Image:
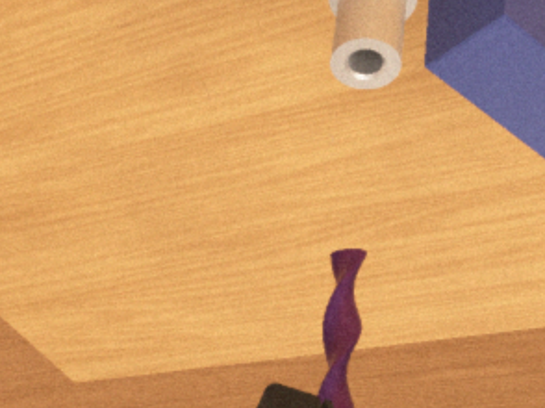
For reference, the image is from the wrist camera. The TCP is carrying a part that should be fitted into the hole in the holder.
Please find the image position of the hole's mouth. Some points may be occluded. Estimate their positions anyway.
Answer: [365, 64]
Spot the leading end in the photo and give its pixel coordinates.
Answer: [348, 253]
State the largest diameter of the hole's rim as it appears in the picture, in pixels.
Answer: 35
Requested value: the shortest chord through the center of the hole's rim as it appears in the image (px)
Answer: 25
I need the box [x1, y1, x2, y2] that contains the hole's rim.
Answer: [347, 51, 383, 77]
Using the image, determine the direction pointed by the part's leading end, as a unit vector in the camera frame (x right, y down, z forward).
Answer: [0.17, -0.84, 0.52]
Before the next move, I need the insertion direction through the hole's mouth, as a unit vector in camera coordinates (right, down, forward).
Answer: [0.18, -0.84, 0.51]
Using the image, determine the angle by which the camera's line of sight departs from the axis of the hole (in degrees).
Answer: 45
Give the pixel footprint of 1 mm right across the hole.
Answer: 5.5
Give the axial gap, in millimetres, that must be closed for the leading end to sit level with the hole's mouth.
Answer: 44.5 mm
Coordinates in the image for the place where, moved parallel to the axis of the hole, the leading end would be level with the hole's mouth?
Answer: [369, 57]
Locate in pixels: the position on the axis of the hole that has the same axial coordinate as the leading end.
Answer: [344, 259]
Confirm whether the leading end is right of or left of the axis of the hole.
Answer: Right
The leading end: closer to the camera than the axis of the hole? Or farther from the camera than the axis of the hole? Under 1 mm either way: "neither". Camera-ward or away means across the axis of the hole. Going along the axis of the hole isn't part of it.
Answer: Closer
